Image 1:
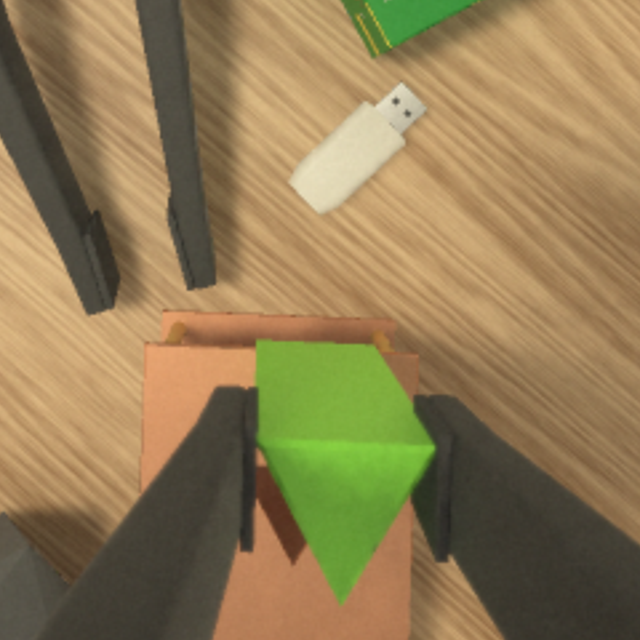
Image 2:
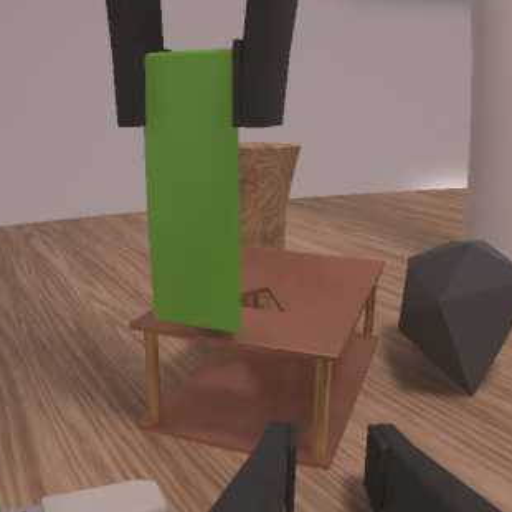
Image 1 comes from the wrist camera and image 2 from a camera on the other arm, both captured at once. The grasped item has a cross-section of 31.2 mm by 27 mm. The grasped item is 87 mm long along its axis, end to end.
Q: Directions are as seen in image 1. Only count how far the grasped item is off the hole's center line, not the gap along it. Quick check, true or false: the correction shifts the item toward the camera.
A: False

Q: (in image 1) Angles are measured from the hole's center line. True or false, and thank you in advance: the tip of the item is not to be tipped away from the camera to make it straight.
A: True

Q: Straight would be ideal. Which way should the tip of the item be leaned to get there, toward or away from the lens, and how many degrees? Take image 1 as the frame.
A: Toward the lens, 3.1°

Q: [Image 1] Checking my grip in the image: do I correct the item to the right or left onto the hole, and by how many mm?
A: Left, 9.3 mm

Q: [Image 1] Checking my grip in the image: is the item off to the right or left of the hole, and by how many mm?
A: Right, 9.3 mm

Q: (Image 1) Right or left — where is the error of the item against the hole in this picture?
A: Right
